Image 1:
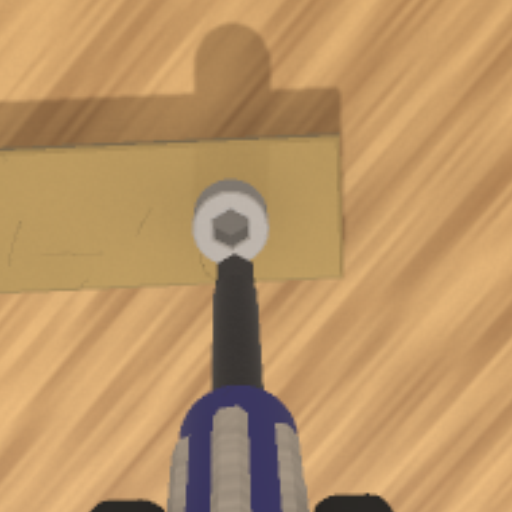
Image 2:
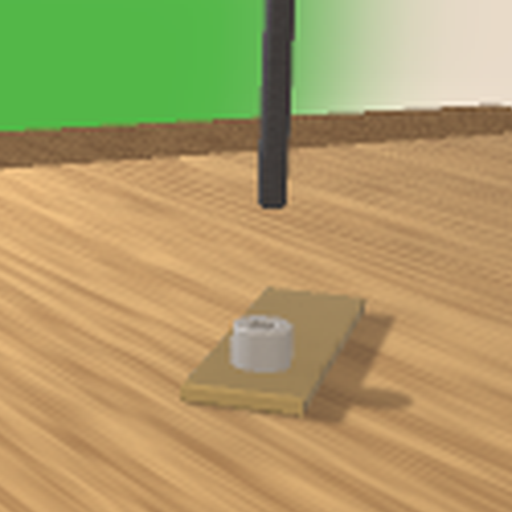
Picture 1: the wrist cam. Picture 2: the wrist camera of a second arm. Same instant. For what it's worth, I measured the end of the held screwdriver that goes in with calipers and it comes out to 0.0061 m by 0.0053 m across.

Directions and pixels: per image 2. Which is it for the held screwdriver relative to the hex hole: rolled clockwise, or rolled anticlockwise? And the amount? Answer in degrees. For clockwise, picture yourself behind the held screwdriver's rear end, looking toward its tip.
Clockwise, 1.4°
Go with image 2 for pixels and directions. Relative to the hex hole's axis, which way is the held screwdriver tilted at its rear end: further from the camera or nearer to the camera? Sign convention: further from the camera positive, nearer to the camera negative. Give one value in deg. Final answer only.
+0.2
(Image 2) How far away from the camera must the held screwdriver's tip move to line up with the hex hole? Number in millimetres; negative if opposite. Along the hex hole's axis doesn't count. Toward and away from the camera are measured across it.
+1
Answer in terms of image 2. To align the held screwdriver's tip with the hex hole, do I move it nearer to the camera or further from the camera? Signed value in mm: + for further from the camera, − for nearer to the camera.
+1
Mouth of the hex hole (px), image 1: (230, 228)
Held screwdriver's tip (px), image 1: (234, 272)
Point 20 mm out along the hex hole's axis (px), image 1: (231, 265)
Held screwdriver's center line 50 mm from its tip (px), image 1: (237, 417)
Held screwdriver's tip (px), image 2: (271, 206)
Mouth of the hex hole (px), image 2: (263, 324)
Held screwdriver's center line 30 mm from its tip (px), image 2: (277, 58)
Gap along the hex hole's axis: 25 mm
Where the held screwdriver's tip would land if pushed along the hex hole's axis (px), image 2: (264, 325)
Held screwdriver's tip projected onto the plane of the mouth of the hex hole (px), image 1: (234, 226)
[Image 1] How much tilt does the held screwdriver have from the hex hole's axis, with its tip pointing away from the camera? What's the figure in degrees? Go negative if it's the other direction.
-1.0
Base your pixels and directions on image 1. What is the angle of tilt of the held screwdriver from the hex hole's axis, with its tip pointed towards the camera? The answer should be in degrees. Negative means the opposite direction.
+1.0
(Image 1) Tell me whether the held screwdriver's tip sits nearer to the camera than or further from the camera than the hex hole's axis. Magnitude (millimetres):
0 mm
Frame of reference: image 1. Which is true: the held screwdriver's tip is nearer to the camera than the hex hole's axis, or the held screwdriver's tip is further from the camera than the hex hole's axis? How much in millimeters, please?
0 mm
